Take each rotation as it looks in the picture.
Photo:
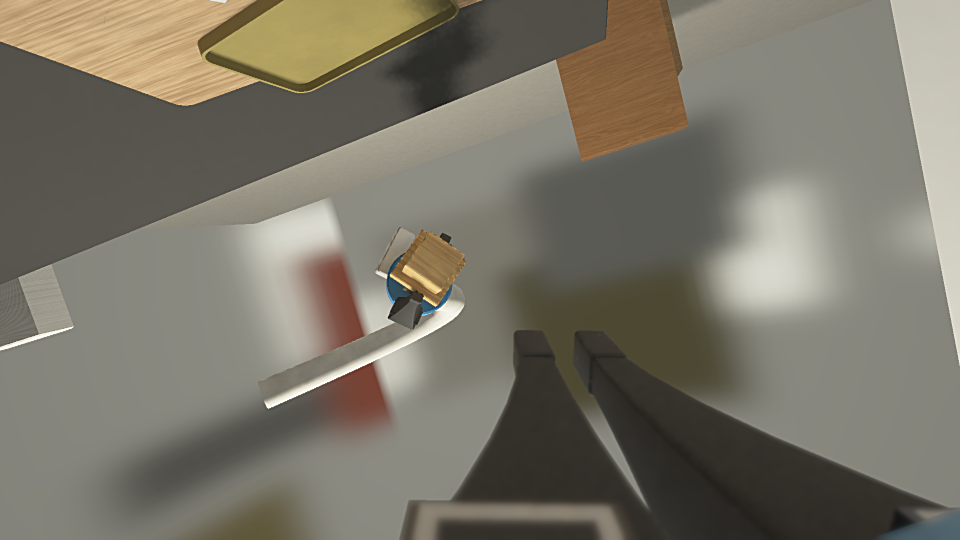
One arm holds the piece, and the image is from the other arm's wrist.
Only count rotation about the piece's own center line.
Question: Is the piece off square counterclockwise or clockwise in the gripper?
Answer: Clockwise
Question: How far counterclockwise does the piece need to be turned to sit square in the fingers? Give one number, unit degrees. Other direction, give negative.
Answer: 9
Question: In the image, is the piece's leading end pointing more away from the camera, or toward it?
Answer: Toward
